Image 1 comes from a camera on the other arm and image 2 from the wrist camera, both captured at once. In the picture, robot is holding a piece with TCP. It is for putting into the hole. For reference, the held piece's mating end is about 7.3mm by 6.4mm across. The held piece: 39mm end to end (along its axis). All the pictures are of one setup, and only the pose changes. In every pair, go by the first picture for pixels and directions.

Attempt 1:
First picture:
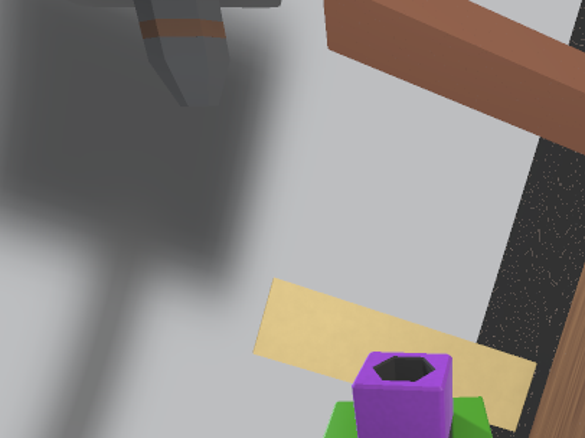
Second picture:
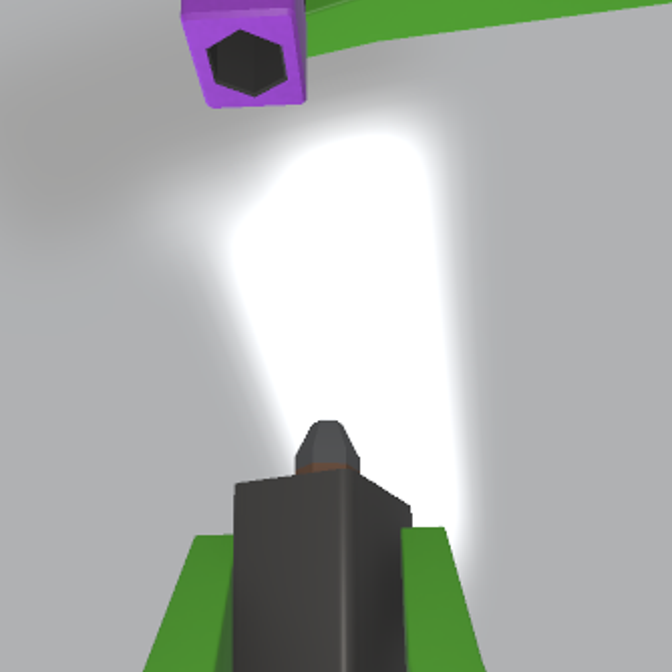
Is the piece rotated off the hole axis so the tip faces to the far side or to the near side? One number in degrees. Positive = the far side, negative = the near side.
-1
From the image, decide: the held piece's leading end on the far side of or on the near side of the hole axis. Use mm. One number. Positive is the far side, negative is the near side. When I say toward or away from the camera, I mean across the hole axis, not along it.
-0.1
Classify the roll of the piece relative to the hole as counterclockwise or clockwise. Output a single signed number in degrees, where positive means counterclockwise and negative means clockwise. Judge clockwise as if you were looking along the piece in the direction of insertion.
22
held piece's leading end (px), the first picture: (199,106)

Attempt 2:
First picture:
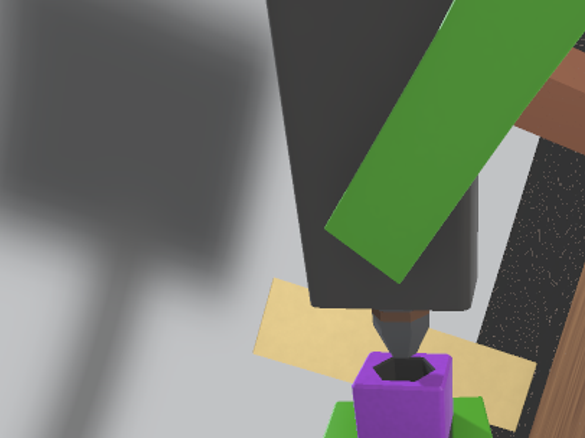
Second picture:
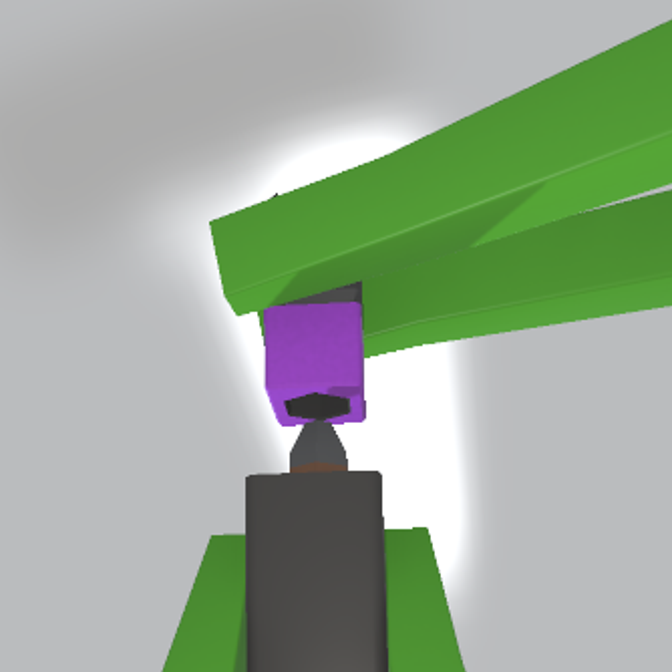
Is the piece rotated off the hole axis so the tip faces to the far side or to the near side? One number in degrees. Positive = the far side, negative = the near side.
0
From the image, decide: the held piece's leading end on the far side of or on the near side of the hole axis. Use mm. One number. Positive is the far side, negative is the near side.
0.0
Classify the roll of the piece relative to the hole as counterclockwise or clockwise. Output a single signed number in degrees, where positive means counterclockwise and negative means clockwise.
0
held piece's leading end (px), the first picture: (402,353)

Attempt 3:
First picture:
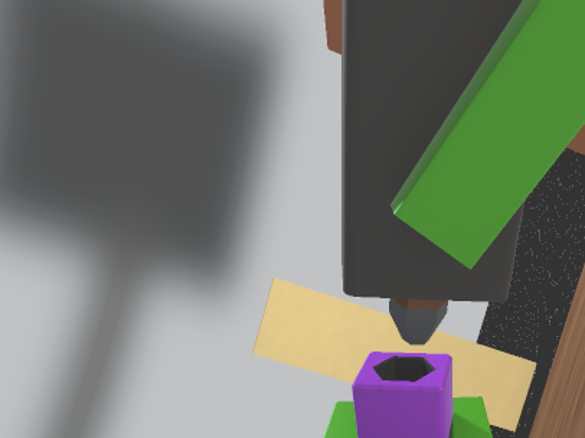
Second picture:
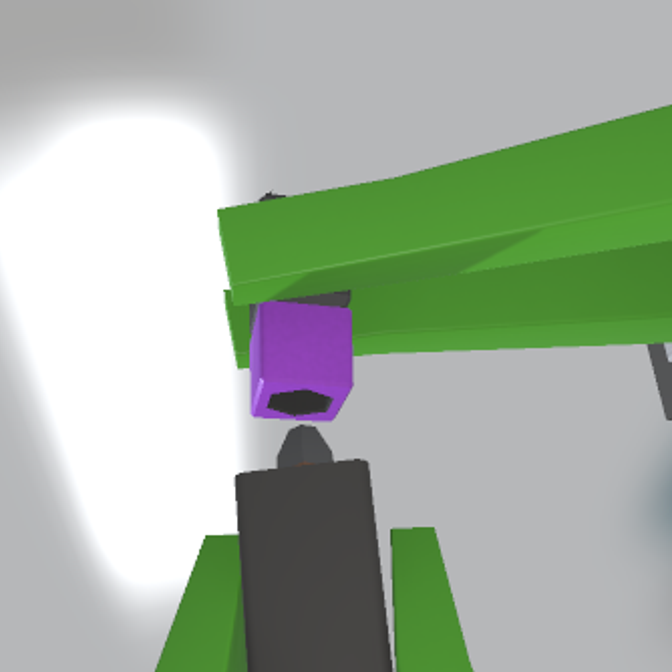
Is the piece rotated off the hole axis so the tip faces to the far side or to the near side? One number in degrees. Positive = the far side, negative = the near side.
4
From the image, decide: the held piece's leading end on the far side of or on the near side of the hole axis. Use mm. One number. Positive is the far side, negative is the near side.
-0.4
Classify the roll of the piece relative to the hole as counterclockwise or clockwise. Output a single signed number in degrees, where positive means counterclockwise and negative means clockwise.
16
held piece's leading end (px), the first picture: (415,339)

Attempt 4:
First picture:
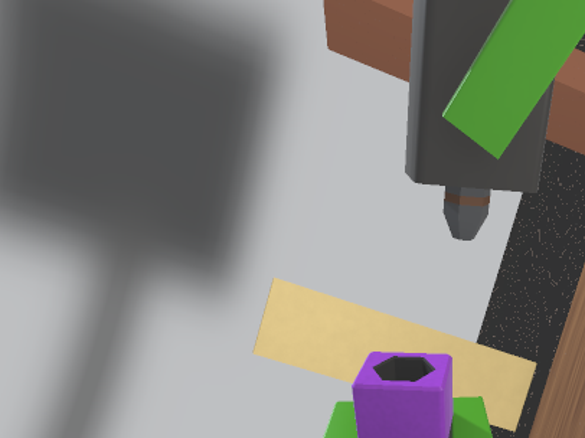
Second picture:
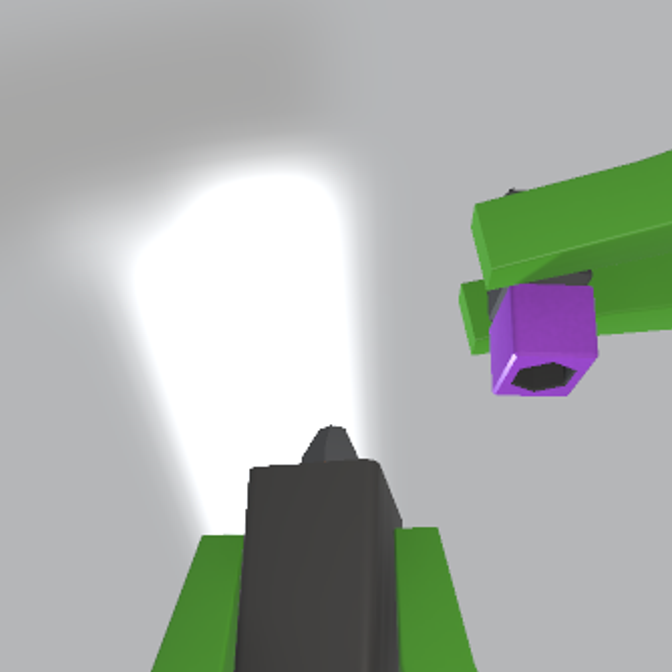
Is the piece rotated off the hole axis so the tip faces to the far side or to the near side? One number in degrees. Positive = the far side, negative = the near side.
-2
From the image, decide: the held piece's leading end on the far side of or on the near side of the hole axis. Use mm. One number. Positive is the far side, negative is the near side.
26.5
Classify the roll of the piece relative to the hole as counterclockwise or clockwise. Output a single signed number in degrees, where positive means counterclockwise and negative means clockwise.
16
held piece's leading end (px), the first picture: (463,238)
